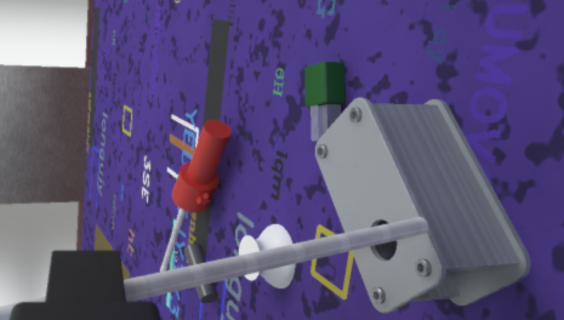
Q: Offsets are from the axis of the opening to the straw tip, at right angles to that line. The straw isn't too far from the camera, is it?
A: No, it isn't.
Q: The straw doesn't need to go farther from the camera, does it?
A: Yes, it does.
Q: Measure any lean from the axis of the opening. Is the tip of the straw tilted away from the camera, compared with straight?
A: Yes
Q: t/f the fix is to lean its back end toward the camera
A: false
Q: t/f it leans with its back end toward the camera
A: true
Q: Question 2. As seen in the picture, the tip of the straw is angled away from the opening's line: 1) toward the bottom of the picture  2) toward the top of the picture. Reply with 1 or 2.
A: 2
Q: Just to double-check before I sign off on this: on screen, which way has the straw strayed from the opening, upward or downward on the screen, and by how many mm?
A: Upward, 3.6 mm
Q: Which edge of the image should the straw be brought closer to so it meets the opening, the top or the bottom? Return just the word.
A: bottom
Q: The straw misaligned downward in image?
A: No
